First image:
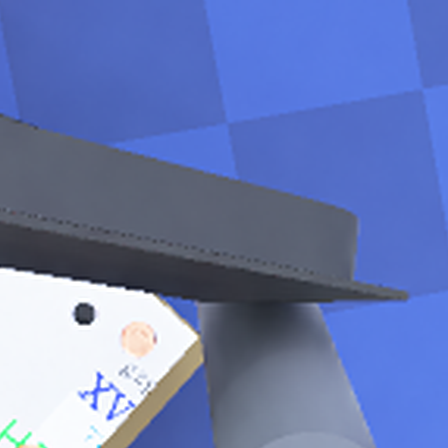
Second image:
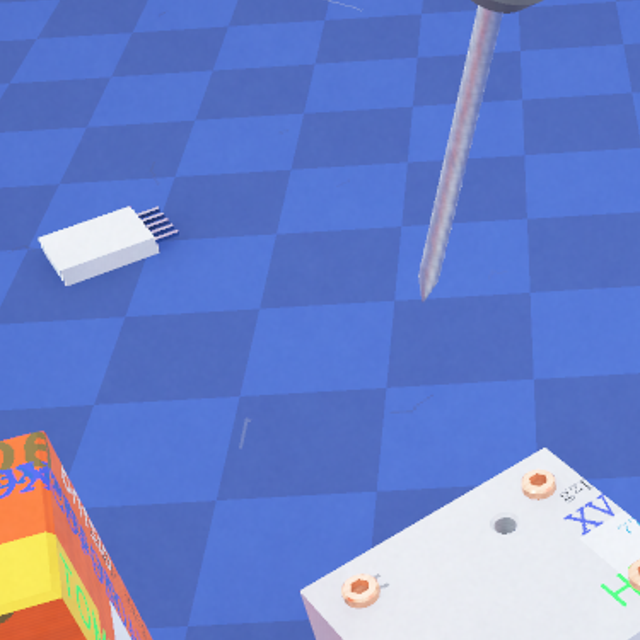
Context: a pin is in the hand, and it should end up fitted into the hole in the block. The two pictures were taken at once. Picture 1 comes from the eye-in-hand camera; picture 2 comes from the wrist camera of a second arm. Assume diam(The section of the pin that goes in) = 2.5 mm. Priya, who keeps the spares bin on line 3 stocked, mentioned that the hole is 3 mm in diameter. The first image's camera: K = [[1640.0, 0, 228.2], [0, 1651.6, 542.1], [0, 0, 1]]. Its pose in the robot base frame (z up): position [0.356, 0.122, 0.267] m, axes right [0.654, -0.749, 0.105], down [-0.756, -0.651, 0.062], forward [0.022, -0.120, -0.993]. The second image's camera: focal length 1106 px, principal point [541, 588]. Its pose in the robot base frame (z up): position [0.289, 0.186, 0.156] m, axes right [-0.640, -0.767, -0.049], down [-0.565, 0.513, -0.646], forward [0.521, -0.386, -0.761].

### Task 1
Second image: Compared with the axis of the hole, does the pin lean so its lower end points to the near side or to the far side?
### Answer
far side

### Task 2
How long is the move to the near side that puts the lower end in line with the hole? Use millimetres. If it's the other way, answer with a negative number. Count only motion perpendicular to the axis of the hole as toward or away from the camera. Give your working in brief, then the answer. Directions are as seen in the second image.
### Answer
Lower end at [423, 300], hole at [505, 523]
Gap along the axis ≈ 21.6 mm
Pushed straight in, it lands at [443, 432]
Its miss has a component of 97.7 px to the far side
Scale that way ≈ 5.17 px/mm
Offset = 97.7 / 5.17 = 18.9 mm
Answer: 18.9

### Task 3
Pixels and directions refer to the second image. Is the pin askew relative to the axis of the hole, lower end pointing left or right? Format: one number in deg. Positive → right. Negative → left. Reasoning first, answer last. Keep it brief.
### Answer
Lower end at [423, 300]
30 mm back along its center line: [474, 80]
If it were straight, that would be at [385, 55]
The difference has a component of 84.8 px right
At about 9.75 px/mm, that's 84.8 / 9.75 = 8.7 mm
Its rear end leans asin(8.7 / 30) = 17° that way, so its lower end points left
Answer: -17

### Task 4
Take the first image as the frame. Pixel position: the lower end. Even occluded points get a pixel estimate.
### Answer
[227, 199]

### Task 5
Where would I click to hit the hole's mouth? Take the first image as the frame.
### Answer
[84, 313]

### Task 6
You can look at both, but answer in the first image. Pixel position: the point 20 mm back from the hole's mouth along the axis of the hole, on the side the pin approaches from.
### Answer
[87, 300]

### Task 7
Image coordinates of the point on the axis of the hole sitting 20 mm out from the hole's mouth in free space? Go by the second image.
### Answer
[492, 402]

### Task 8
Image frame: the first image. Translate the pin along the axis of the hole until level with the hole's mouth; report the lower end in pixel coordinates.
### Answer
[210, 223]
